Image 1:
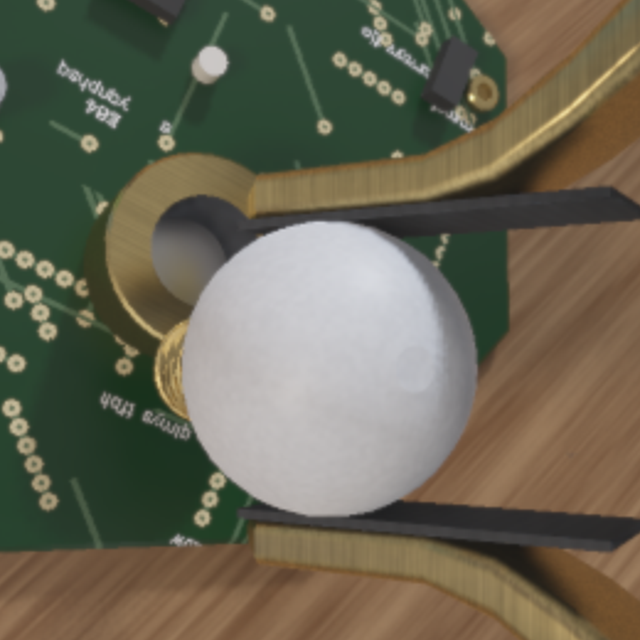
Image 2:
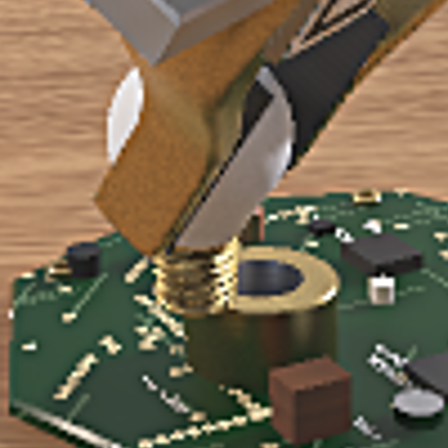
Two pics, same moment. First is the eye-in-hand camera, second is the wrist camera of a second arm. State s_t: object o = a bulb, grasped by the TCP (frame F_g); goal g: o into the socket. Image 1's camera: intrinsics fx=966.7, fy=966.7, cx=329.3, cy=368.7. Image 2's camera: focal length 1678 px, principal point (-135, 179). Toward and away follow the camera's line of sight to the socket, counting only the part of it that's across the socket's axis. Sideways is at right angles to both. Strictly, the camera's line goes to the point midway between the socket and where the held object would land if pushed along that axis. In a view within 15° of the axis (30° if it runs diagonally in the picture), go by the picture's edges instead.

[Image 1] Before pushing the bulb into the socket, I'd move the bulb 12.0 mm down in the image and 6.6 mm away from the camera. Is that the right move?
No. That move goes the wrong way. Swing the bulb's tail end 6° up in the image and 4° towards the camera, pivoting on its leading end. Move the bulb 12.0 mm up in the image and 6.6 mm away from the camera. Then push it straight in.
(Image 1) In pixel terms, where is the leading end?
(202, 369)
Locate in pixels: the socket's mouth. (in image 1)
(207, 251)
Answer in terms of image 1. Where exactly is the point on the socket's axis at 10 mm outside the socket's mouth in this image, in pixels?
(236, 234)
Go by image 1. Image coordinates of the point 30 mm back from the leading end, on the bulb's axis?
(348, 369)
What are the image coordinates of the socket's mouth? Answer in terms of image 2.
(259, 278)
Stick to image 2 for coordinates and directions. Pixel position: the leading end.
(195, 296)
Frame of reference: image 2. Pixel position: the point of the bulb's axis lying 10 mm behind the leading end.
(196, 237)
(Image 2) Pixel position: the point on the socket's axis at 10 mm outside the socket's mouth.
(258, 217)
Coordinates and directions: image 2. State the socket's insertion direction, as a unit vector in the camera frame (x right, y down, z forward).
[0.11, 0.92, 0.37]
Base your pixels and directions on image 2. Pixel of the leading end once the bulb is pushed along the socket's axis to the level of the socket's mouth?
(196, 308)
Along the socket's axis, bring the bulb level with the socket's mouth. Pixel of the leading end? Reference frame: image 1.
(197, 370)
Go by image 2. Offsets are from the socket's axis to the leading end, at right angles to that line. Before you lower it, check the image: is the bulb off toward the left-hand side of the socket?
Yes
